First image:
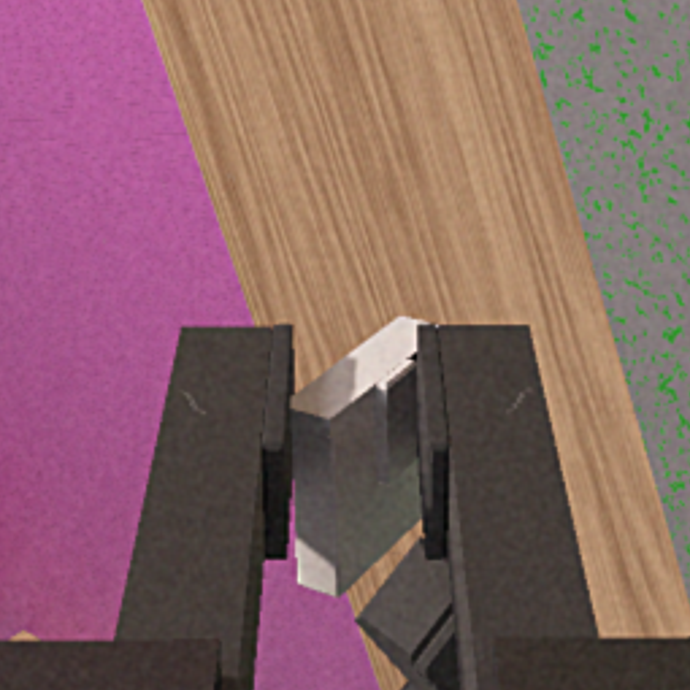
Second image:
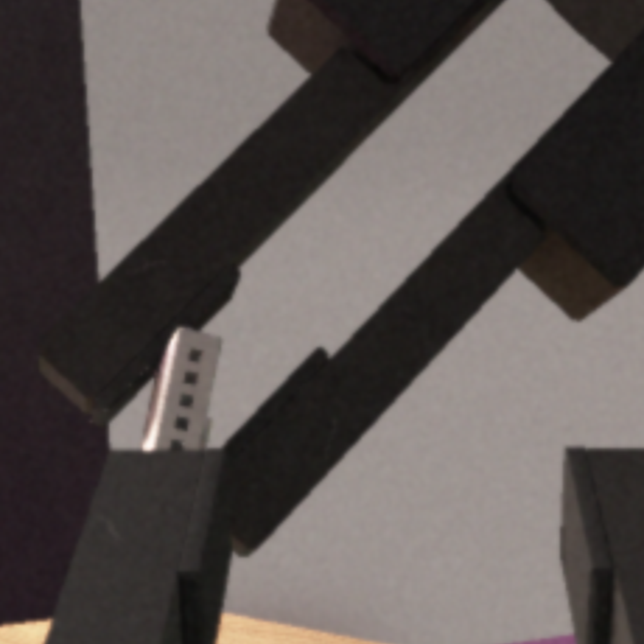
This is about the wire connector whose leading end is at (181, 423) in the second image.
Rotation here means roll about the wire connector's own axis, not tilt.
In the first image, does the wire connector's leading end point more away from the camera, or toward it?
away

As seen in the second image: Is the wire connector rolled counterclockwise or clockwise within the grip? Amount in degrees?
counterclockwise, 32°

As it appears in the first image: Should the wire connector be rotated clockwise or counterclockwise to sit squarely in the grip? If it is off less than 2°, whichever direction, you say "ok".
counterclockwise
